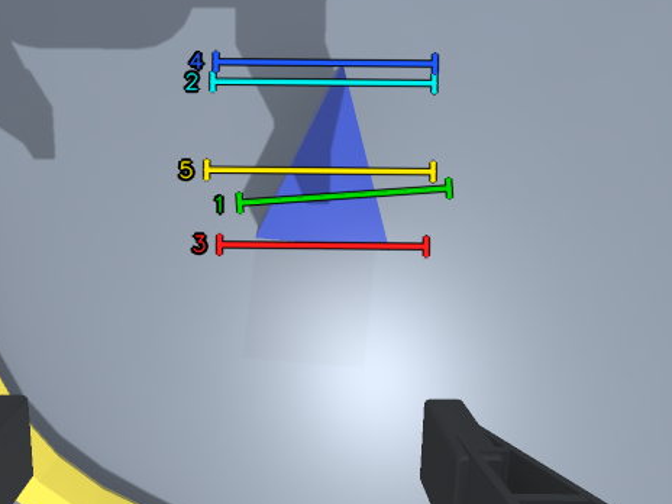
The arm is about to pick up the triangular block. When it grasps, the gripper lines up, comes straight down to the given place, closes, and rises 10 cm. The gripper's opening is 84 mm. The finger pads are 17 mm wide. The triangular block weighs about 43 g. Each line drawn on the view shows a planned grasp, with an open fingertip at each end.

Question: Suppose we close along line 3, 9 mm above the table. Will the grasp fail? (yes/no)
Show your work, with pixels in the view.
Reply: Open fingertips: [219, 244] and [426, 246]
Way in: clear.
The fingers overlap it by 20 mm from their tips.
Width at the pads: 49 mm
Once gripped, the pads press on it head-on.
Weight: about 43 g
Center of mass: [325, 182], 21 mm horizontally from the middle of where it's gripped
The pads can hold that.
Answer: no
